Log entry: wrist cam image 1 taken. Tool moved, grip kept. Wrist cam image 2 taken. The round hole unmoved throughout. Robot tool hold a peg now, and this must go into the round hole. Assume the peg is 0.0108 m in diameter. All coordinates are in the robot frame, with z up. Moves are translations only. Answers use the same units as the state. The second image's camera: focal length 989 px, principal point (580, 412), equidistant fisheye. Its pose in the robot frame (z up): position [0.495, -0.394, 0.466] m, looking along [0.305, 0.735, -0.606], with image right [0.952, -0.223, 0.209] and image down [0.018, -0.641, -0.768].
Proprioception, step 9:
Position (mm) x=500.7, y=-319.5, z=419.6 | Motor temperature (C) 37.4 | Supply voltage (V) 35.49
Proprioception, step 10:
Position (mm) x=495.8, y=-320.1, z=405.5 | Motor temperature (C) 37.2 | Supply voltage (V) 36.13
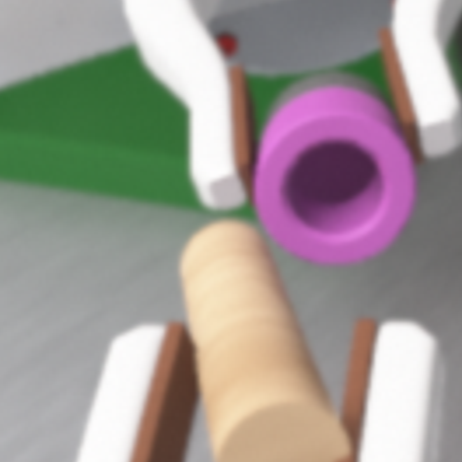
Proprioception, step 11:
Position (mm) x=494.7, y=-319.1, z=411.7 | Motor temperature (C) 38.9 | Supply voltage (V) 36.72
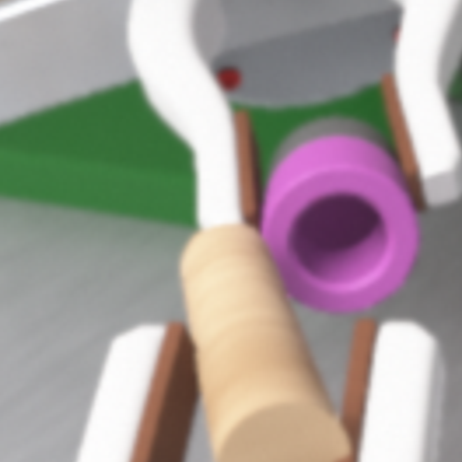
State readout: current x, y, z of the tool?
x=494.7, y=-319.1, z=411.7

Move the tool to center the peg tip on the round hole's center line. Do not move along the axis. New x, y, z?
x=508.0, y=-318.6, z=414.8

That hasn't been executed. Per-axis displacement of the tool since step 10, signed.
x=-1.1, y=1.0, z=6.2

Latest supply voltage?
36.72 V
